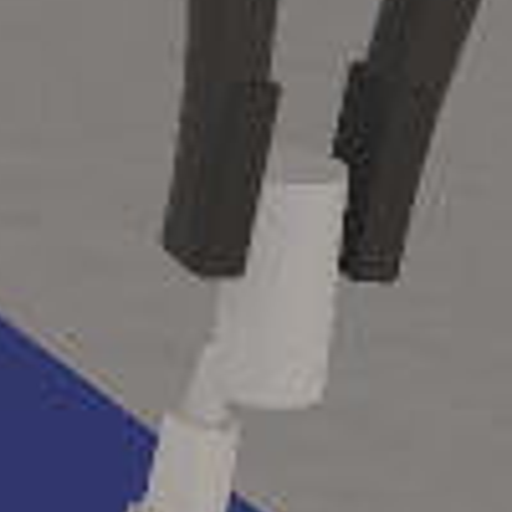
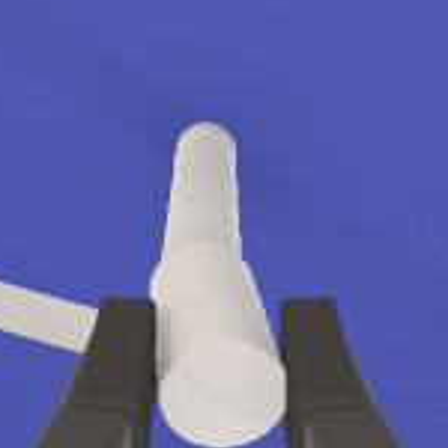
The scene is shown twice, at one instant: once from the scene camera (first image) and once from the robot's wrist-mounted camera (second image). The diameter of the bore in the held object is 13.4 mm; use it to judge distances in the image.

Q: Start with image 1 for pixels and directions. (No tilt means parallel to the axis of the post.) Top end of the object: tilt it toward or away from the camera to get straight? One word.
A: away

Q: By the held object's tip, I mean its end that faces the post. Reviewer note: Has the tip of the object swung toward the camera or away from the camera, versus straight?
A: The tip has swung 2.9° away from the camera.

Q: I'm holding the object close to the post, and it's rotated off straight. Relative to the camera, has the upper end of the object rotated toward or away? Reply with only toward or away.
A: toward

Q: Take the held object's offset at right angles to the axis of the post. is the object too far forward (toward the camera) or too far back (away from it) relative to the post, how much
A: too far forward, 16.5 mm

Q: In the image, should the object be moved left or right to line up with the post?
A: Left

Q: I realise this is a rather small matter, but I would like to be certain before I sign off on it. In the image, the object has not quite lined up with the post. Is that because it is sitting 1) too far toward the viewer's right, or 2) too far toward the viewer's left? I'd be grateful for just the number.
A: 1

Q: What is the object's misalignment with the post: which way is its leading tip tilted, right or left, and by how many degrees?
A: Right, 4.8 degrees
